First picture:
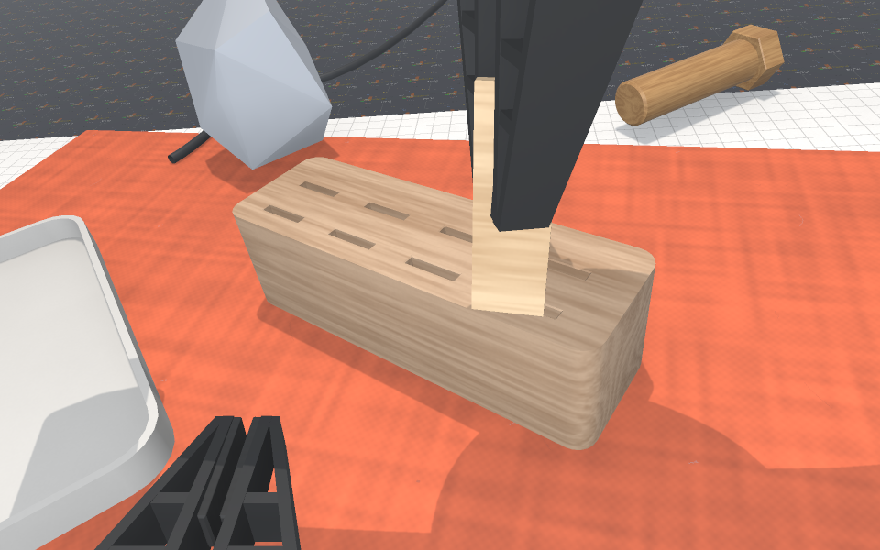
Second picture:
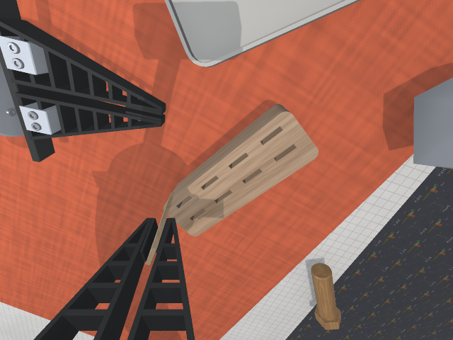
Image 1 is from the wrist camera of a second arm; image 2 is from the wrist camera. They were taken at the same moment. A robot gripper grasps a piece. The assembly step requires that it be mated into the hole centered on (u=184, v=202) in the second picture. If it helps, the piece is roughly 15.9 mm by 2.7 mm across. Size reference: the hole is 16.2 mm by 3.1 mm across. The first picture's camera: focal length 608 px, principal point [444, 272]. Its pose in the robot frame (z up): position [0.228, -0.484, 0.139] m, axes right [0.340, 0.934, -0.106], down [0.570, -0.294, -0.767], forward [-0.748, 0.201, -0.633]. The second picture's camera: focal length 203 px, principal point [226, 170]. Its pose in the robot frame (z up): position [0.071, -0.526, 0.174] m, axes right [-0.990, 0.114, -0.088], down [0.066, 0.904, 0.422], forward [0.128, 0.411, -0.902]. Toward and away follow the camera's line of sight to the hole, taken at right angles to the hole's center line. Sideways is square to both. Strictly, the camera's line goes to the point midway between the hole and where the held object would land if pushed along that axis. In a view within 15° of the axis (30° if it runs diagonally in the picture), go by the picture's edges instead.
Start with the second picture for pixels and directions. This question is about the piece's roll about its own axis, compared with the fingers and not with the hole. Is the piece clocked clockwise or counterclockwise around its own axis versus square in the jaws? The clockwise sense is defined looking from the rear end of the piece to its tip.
clockwise
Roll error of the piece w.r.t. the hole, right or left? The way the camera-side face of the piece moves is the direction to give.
left
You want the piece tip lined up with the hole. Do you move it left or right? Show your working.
Tip at [170, 199], hole at [184, 202]
Gap along the axis ≈ 7.7 mm
Pushed straight in, it lands at [173, 194]
Its miss has a component of 13.6 px left
Scale that way ≈ 1.23 px/mm
Offset = 13.6 / 1.23 = 11.1 mm
Final answer: right
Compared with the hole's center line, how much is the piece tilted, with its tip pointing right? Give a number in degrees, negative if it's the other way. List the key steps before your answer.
Tip at [170, 199]
50 mm back along its center line: [151, 256]
If it were straight, that would be at [139, 249]
The difference has a component of 13.5 px right
At about 1.8 px/mm, that's 13.5 / 1.8 = 7.5 mm
Its rear end leans asin(7.5 / 50) = 9° that way, so its tip points left
Final answer: -9
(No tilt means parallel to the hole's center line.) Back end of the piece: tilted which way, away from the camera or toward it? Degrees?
Away from the camera, 3°
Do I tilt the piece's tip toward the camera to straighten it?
No.
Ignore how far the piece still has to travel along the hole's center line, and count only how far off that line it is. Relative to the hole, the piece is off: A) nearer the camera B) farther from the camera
A
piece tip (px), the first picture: [507, 309]
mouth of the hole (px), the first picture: [528, 303]
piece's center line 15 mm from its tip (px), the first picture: [510, 251]
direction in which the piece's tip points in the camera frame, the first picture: [0.01, 0.85, 0.53]
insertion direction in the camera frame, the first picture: [0.11, 0.77, 0.63]
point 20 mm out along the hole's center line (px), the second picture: [176, 217]
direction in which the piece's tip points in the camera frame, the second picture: [-0.02, -0.53, 0.85]
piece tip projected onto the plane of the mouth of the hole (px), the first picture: [508, 334]
